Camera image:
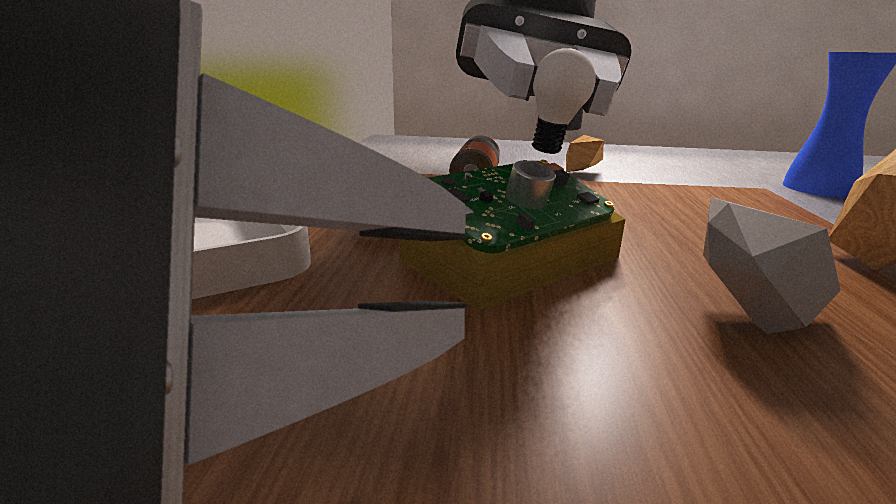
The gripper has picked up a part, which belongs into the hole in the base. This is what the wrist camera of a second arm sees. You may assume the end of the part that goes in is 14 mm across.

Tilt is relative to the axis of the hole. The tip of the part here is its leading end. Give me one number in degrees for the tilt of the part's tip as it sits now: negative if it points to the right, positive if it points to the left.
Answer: -3.0°

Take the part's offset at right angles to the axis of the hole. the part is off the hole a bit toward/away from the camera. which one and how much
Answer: away, 5 mm

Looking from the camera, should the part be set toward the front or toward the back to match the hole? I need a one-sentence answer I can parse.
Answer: It should be set toward the front.

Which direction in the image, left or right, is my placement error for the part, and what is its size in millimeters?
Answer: Right, 2 mm
